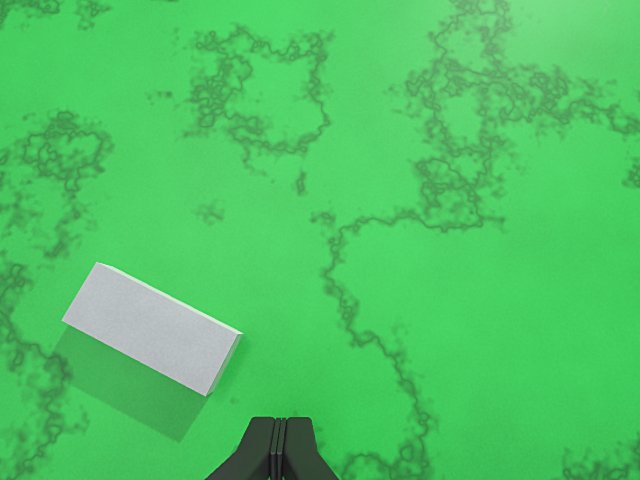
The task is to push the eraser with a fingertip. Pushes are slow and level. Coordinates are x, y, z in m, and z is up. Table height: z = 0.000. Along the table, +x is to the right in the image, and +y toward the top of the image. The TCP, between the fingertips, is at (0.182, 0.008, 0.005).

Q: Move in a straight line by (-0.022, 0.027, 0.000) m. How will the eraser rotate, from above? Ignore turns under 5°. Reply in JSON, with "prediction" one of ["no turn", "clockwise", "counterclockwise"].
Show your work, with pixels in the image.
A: The push goes from (281, 430) to (213, 342).
In the image, it goes mostly up.
The center of mass is at (156, 327).
The push's line passes right of the center of mass.
Pushing up, right of the center of mass, turns it counterclockwise.
Answer: {"prediction": "counterclockwise"}

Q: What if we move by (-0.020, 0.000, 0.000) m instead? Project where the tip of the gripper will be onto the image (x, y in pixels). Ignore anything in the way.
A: (217, 430)
